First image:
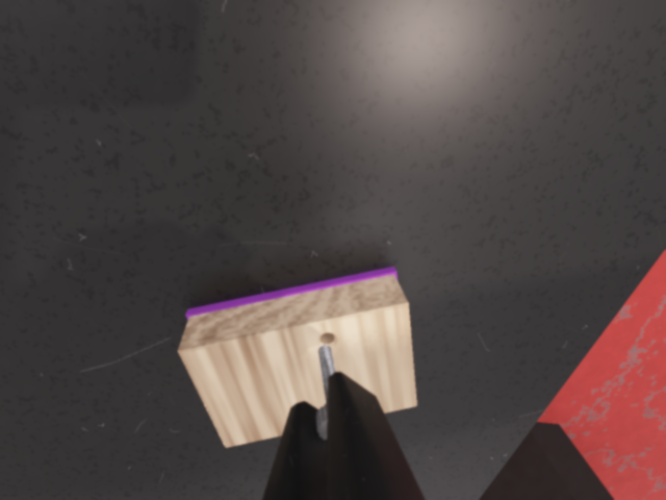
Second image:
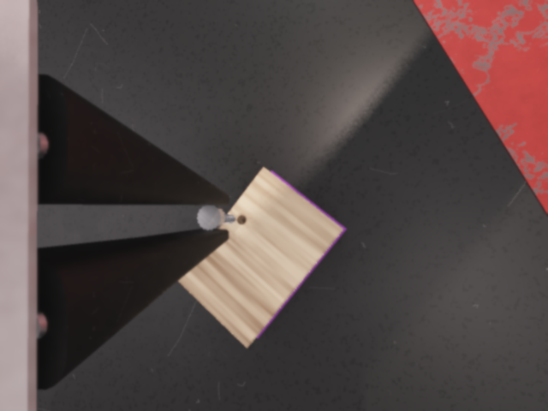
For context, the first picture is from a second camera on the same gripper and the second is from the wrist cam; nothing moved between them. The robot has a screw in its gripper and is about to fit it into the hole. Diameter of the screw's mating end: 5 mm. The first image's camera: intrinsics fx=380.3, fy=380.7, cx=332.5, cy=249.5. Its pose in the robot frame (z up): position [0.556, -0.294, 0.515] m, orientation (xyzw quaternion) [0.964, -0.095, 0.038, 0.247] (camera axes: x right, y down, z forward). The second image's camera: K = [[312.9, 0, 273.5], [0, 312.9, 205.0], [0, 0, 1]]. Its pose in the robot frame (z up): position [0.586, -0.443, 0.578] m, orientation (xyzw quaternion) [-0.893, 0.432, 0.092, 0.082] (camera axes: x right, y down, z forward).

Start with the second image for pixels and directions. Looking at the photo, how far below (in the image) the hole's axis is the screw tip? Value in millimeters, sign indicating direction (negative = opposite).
-0.2
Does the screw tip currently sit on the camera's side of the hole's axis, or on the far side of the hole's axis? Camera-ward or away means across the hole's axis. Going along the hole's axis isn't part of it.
Far side
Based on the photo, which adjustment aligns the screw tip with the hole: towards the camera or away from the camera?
Towards
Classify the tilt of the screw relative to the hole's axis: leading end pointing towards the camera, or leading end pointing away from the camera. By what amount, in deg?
2.0° away
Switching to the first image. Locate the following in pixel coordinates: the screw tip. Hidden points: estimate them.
(324, 349)
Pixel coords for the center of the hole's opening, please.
(327, 340)
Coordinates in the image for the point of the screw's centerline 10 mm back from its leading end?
(328, 370)
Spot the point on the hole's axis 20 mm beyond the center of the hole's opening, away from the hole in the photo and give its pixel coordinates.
(334, 381)
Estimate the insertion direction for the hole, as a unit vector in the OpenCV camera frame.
[-0.12, -0.47, 0.87]
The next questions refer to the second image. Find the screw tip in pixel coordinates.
(231, 219)
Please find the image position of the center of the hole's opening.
(240, 219)
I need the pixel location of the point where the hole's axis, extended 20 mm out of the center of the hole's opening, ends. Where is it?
(228, 219)
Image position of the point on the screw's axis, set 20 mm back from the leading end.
(218, 218)
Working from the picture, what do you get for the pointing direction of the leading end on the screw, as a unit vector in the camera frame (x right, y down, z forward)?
[0.20, 0.07, 0.98]
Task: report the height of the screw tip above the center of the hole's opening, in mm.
7.2
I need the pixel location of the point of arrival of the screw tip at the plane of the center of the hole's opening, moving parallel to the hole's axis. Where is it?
(236, 219)
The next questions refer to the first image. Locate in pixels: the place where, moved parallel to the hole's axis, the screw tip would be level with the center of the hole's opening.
(322, 336)
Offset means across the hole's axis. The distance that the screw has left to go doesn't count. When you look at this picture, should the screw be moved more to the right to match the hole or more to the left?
right
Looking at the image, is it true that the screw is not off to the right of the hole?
Yes
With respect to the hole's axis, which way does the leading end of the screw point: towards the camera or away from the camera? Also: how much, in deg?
1.5° towards
